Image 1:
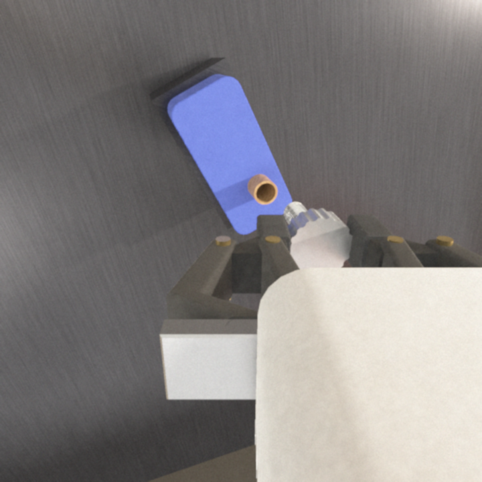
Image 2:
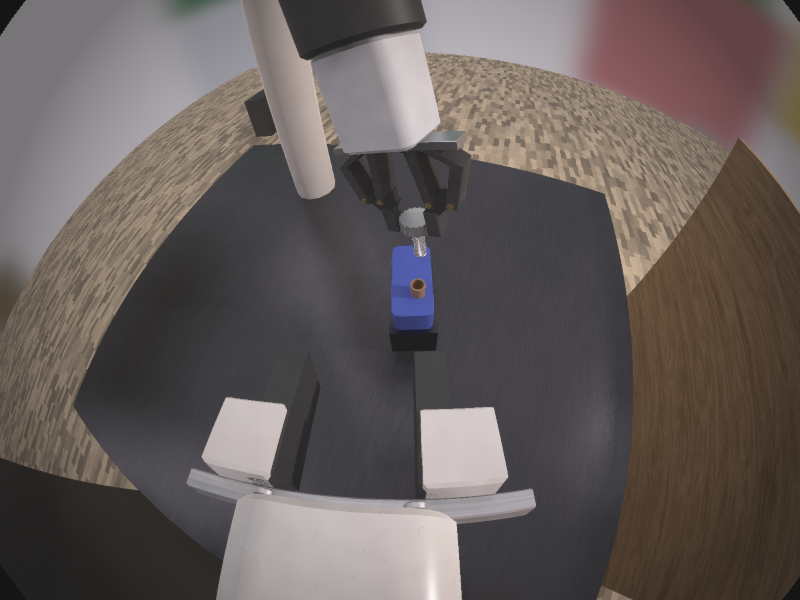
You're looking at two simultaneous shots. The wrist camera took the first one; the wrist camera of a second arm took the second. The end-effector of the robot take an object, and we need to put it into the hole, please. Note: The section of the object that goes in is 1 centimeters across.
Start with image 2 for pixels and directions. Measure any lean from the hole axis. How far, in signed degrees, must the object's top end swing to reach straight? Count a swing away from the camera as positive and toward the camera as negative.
-4°

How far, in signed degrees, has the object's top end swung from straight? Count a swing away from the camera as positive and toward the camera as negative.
+4°

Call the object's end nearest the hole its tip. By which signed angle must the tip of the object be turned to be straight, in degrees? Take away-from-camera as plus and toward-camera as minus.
+4°

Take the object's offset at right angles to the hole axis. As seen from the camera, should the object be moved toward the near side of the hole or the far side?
near

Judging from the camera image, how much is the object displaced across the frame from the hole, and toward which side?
2 mm toward the right

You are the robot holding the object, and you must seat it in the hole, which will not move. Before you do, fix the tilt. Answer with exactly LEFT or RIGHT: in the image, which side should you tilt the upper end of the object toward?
RIGHT

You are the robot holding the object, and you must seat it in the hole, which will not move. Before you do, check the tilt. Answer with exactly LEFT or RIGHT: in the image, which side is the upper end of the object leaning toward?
LEFT
